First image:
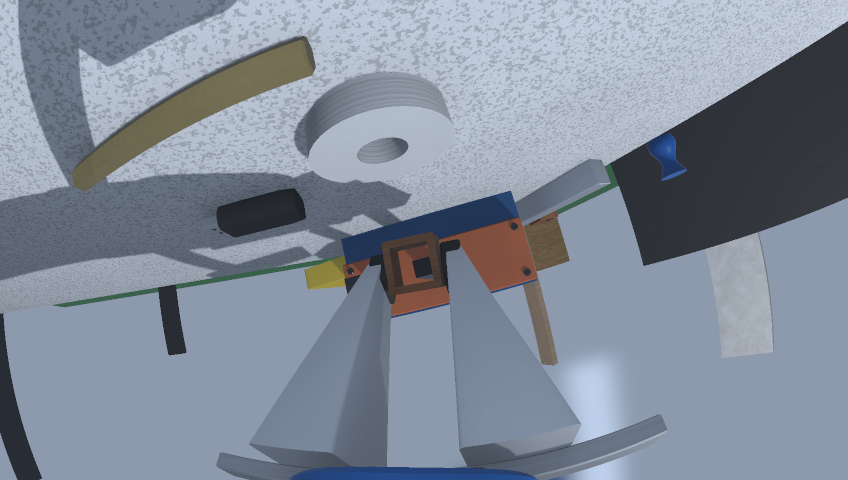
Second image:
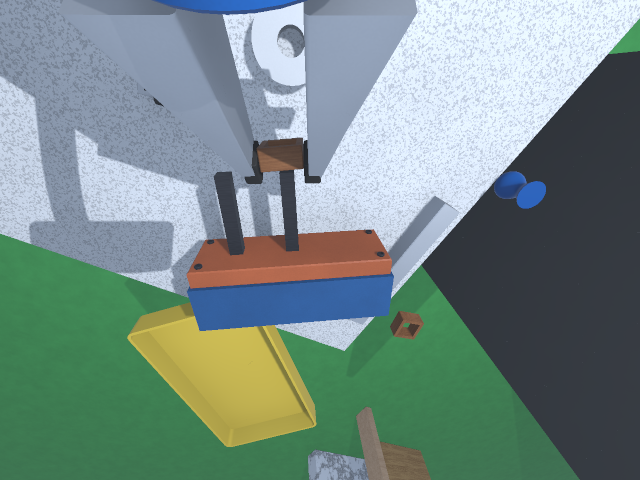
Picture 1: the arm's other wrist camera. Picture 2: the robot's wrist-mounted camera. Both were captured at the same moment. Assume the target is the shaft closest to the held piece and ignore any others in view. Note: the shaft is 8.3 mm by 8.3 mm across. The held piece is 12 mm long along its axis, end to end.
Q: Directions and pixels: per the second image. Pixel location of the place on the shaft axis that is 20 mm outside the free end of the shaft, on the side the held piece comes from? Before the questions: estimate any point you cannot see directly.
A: (283, 133)

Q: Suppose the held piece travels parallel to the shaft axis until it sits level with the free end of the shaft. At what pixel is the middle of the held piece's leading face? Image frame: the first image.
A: (419, 265)

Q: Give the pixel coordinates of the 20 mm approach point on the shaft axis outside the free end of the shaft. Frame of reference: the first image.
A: (413, 264)

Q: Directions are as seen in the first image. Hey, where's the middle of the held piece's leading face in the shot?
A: (418, 265)

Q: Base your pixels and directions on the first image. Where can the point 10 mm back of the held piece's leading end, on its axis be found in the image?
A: (412, 264)

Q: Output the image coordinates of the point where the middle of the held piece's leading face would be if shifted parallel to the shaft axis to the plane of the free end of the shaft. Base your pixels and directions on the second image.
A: (284, 170)

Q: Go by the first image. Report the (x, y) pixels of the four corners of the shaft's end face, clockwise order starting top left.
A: (411, 261), (428, 256), (433, 273), (416, 278)

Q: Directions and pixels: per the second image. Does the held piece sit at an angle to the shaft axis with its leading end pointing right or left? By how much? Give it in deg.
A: Right, 3°

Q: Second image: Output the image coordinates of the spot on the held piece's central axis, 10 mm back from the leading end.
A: (281, 147)

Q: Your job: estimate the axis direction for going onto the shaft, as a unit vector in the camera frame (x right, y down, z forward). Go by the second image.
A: [0.02, 0.88, 0.48]

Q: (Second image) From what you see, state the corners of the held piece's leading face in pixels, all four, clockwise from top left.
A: (266, 161), (304, 158), (304, 169), (260, 172)

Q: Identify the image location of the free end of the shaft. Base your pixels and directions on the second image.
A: (286, 170)

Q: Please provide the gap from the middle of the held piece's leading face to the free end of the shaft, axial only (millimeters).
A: 3 mm

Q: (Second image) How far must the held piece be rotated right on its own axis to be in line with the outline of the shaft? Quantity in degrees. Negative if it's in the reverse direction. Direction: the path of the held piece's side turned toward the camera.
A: 4

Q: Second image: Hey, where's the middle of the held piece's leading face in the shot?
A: (283, 165)

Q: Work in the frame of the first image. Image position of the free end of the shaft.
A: (422, 267)

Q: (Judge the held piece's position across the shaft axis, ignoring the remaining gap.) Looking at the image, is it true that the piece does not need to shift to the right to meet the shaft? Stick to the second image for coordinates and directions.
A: No

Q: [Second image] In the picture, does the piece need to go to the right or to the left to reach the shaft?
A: It needs to go to the right.

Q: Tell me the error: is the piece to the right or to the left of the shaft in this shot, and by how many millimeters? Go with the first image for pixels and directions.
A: To the left, 2 millimeters
